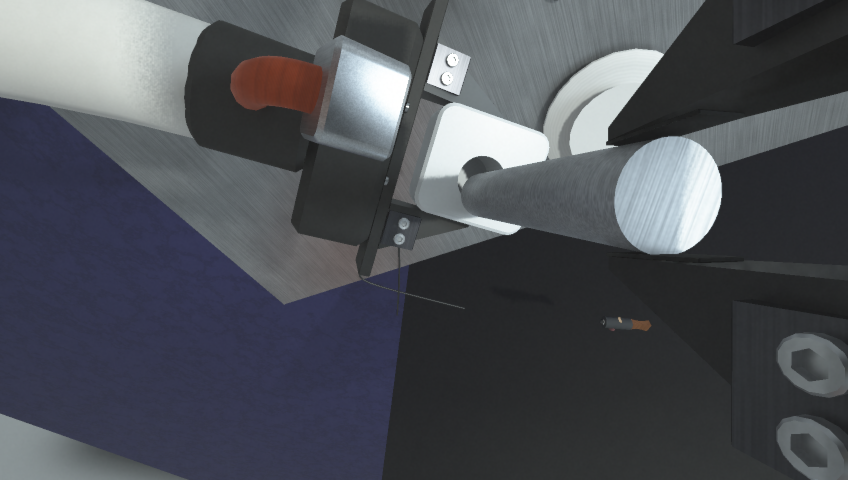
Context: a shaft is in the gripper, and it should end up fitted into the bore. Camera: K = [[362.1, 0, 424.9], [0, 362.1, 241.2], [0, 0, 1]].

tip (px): (482, 195)
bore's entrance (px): (481, 180)
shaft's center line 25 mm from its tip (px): (500, 195)
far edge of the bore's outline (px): (503, 188)
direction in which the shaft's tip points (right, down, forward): [-0.14, -0.13, 0.98]
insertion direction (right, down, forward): [-0.13, -0.24, 0.96]
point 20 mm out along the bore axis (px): (494, 184)
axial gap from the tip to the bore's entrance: 1.3 mm
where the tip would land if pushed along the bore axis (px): (481, 195)
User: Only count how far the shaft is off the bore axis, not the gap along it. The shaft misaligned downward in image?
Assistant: Yes
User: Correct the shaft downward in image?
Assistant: No
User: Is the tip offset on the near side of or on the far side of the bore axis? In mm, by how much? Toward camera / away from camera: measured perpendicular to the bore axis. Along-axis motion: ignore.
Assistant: 2.3 mm to the far side
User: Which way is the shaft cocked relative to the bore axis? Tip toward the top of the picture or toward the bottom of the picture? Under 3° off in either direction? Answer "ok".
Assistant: down
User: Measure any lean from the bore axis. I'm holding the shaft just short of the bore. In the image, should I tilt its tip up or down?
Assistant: Up
